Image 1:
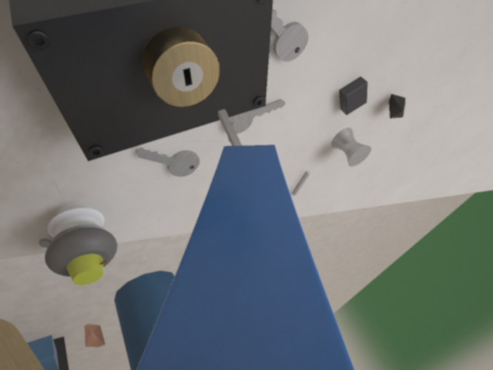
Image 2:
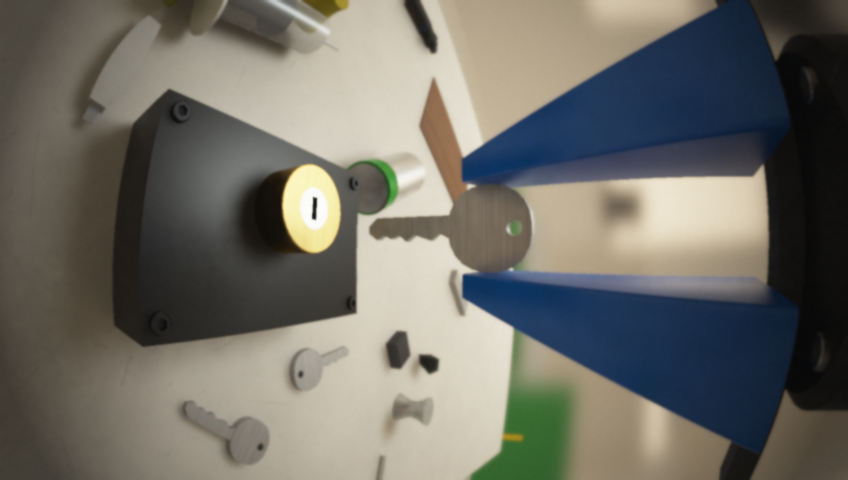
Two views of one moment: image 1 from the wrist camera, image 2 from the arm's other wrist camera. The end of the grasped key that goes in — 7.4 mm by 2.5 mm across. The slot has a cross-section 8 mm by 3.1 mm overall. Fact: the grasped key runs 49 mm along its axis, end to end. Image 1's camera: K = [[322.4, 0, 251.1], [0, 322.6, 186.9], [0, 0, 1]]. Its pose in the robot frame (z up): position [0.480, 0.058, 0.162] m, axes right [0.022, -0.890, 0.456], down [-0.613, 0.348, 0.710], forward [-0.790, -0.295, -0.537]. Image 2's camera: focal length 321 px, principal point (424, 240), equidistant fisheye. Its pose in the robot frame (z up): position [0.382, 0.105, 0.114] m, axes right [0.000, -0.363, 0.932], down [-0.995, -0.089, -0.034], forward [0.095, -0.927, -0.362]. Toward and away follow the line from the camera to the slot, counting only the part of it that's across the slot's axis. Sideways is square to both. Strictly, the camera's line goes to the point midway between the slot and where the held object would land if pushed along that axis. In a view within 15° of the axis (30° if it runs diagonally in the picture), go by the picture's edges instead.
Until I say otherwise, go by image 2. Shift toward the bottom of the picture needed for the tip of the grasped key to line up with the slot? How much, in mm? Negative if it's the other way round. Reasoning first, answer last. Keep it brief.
Tip at (371, 230), slot at (314, 208)
Gap along the axis ≈ 18.2 mm
Pushed straight in, it lands at (326, 233)
Its miss has a component of 25.5 px toward the bottom of the picture
Scale that way ≈ 3.0 px/mm
Offset = 25.5 / 3.0 = 8.5 mm
=> -8.5
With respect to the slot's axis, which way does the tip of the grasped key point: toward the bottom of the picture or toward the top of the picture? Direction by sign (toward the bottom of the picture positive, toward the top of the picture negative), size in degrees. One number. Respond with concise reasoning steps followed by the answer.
Tip at (371, 230)
30 mm back along its center line: (461, 228)
If it were straight, that would be at (465, 225)
The difference has a component of 2.3 px toward the bottom of the picture
At about 3.68 px/mm, that's 2.3 / 3.68 = 0.6 mm
Its tail end leans asin(0.6 / 30) = 1° that way, so its tip points toward the top of the picture
=> -1
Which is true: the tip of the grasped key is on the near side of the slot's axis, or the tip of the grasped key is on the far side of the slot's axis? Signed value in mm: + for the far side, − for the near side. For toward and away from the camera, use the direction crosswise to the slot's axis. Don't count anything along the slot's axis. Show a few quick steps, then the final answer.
Image 2: tip at (371, 230), slot at (314, 208)
Image 1: tip at (221, 112), slot at (187, 77)
Let g be the gap along the axis, d the offset away from image 2's camera, and s the offset downward in image 2
s ≈ 8.5 mm
In image 2 it looks 16.9 mm out along the axis: 0.76 g + 0.65 d - 0.03 s = 16.9
In image 1 it looks 3.4 mm across the axis (right is positive): 0.98 d - 0.19 s = 3.4
Solving: g = 18.2 mm, d = 5.1 mm
=> +5.1
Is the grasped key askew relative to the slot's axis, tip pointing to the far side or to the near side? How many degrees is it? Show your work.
If it were straight, the grasped key would be seen about 60° from end-on
It's seen about 52° from end-on
Its tail end leans 60 - 52 = 8° to the near side, so its tip points to the far side
=> 8° to the far side
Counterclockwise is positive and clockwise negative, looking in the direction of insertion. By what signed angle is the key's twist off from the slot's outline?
+5°
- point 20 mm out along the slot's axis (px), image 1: (205, 104)
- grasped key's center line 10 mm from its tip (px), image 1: (228, 128)
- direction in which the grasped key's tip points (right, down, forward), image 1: [-0.35, -0.77, 0.53]
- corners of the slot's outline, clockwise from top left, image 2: (312, 195), (318, 197), (316, 221), (310, 219)
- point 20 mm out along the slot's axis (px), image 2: (365, 202)
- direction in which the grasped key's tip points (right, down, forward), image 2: [-0.88, 0.00, 0.47]
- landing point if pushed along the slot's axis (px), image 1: (204, 88)
